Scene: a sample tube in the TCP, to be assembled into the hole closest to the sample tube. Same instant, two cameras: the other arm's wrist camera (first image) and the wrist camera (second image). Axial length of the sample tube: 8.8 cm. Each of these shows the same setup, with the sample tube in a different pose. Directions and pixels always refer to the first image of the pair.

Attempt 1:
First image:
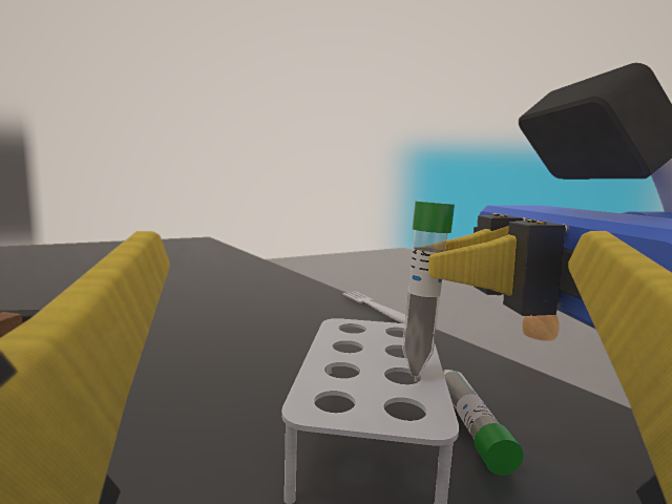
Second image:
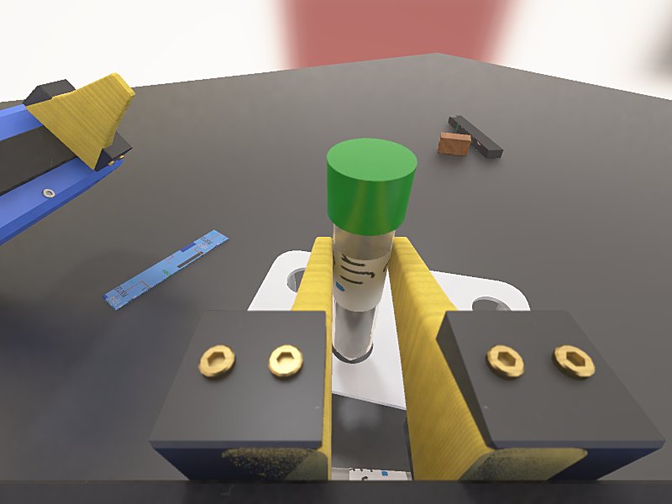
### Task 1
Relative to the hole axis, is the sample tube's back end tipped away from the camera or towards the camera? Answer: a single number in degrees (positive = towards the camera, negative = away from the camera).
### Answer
-2

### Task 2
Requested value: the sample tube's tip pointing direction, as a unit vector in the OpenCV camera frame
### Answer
[-0.08, 0.99, 0.15]

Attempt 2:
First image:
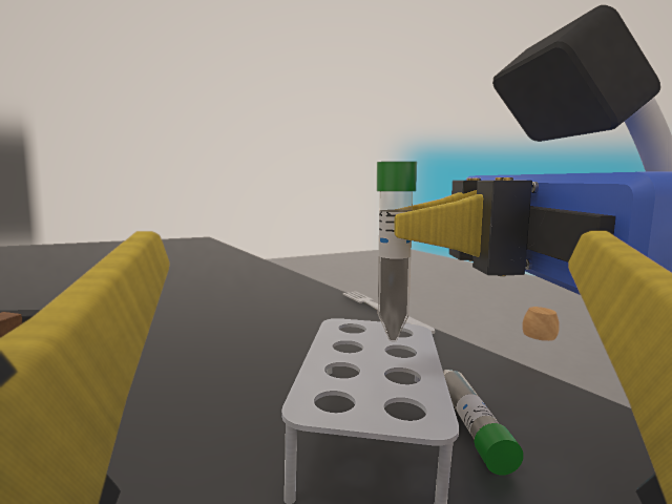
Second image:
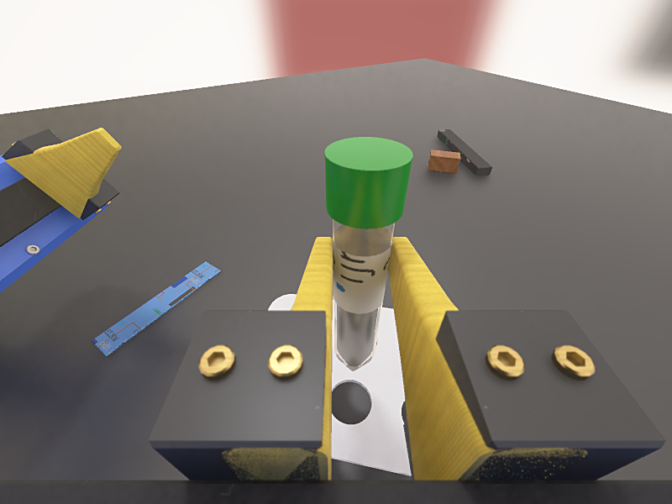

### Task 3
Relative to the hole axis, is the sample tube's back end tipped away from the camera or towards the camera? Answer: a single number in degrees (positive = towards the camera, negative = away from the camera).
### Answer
1

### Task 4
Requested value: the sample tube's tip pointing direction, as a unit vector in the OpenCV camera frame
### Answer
[0.00, 0.98, 0.18]
